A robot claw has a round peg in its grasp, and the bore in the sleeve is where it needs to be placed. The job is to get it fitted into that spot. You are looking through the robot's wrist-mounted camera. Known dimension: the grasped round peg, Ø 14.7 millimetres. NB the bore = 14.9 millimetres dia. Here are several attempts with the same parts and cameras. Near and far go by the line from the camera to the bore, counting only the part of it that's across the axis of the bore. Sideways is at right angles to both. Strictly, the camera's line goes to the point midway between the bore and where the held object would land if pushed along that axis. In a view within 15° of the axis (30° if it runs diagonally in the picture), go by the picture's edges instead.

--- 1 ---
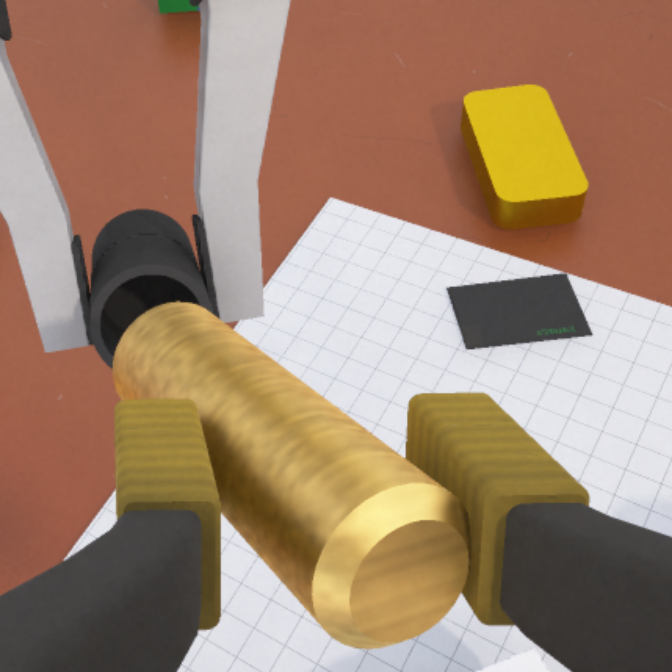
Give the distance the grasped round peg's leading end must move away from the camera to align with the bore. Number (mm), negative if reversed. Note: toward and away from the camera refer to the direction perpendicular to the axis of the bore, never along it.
4.8
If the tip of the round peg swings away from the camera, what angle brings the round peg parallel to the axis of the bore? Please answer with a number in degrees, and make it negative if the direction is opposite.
5.0
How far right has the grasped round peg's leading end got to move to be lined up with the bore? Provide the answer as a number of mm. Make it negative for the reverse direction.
-1.0

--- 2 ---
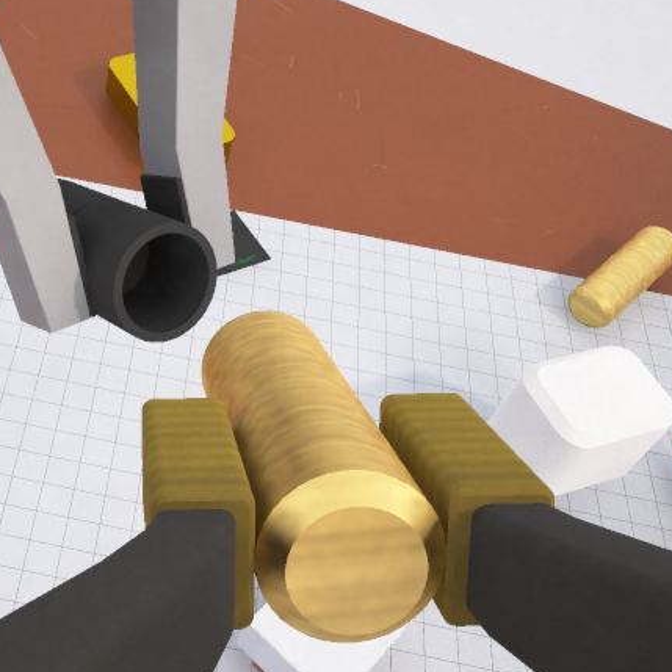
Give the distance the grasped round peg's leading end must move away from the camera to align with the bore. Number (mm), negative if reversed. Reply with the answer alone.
3.0
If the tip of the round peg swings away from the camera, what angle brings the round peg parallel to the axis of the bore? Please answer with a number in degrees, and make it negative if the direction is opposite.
-27.9
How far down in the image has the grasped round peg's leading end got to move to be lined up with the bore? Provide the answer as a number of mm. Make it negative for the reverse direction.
-4.1

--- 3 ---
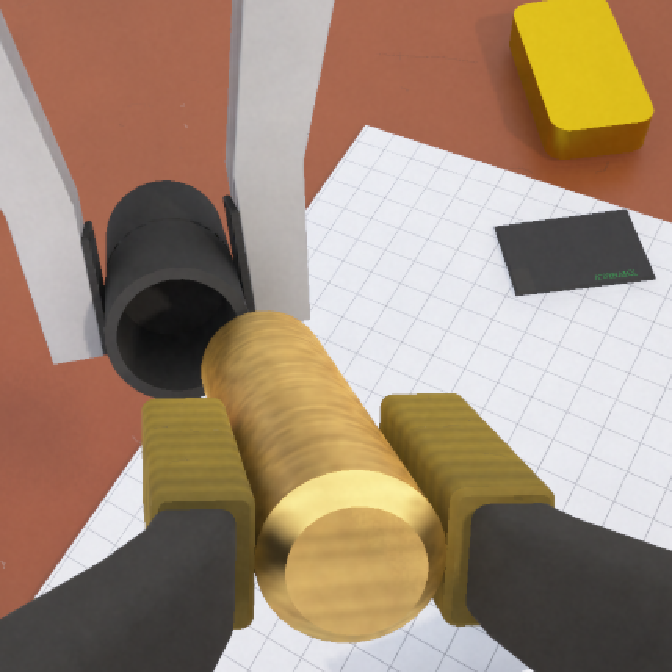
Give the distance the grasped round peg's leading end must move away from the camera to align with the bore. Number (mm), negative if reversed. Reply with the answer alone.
-5.0
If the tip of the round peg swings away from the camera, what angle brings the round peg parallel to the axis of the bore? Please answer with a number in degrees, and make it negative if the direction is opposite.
-7.7
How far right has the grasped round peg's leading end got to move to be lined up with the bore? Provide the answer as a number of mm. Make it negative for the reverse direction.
-8.9

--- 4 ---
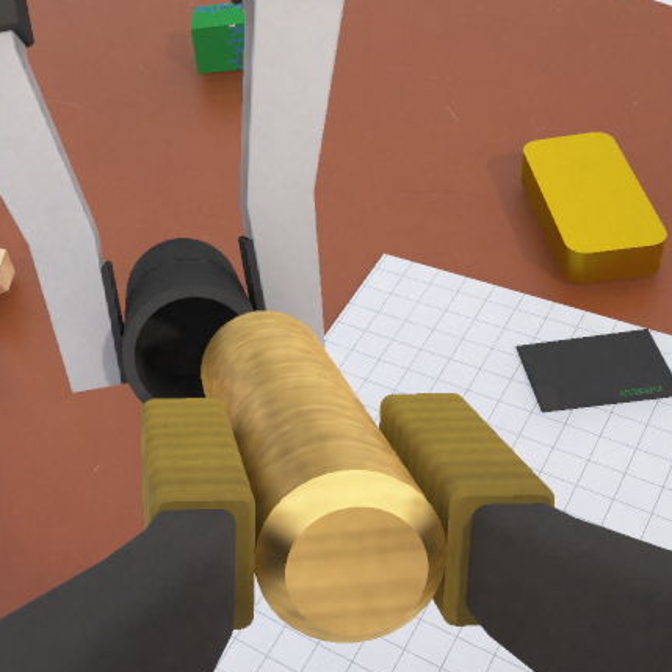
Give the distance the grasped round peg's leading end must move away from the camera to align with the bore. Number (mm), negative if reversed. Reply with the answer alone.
-2.4
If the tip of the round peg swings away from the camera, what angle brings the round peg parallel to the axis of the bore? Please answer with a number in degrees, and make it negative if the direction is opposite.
3.0
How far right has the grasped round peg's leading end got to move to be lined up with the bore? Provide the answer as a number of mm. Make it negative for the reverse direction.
-7.4

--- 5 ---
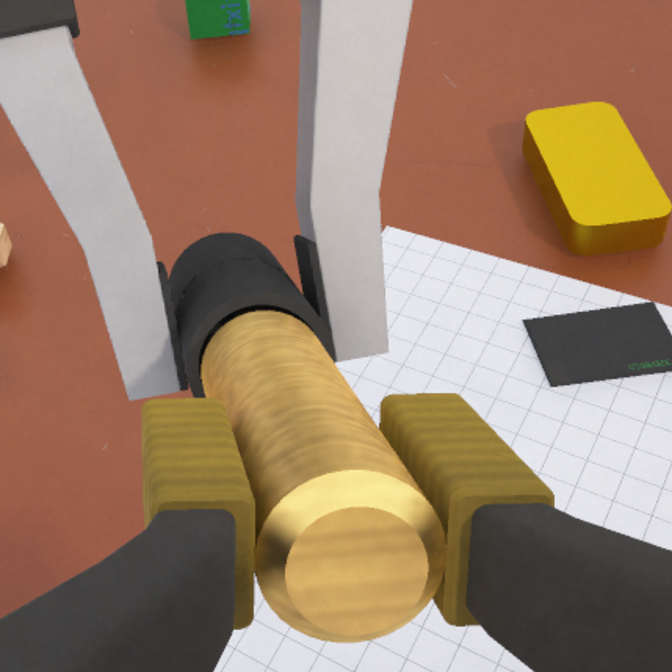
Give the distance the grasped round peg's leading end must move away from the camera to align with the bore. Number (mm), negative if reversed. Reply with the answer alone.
0.0
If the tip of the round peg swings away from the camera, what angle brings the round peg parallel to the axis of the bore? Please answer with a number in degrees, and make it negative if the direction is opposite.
0.0
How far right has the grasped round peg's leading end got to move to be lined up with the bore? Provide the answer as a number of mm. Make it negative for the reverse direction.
0.0

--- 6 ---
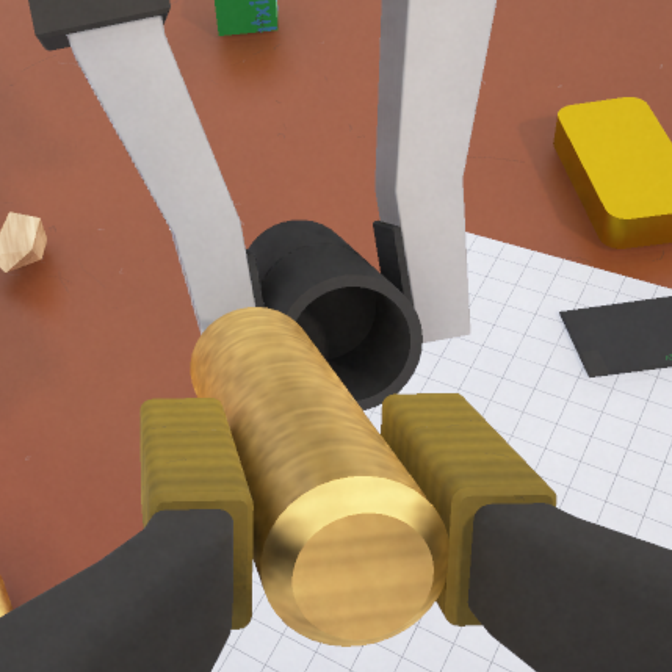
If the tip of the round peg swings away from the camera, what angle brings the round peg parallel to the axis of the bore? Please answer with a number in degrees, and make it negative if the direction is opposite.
2.2
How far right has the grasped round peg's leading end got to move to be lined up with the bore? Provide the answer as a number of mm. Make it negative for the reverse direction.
11.4

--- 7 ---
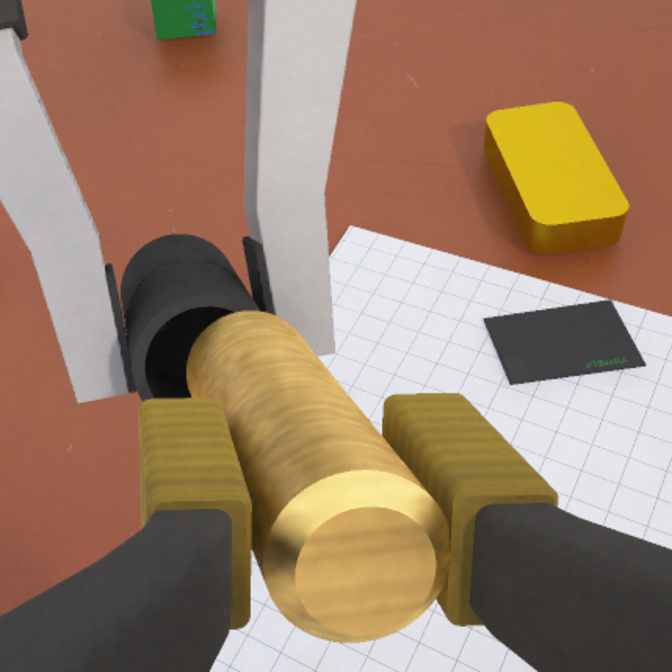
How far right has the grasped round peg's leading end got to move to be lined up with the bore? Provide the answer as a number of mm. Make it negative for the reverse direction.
-4.2

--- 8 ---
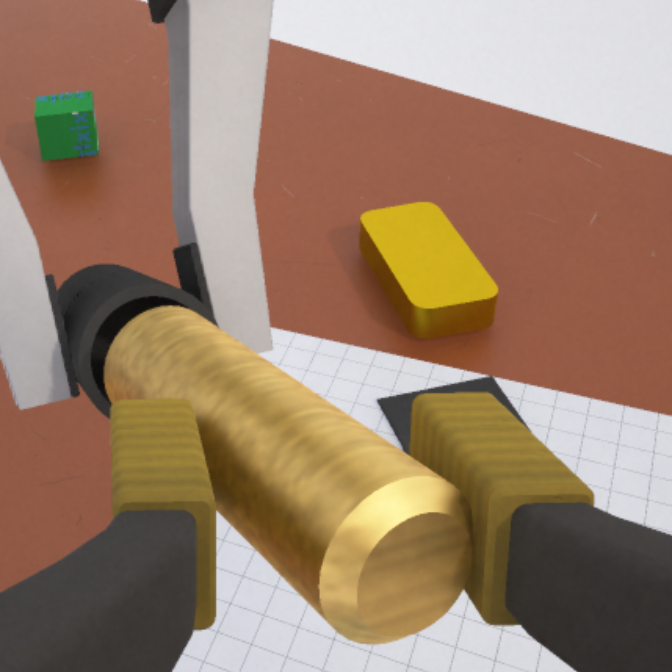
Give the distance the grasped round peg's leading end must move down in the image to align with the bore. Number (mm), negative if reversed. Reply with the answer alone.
0.0
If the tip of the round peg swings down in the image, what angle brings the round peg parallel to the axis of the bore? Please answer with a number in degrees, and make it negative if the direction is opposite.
11.5
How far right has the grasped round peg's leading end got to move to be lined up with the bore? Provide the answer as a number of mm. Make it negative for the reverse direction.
0.0
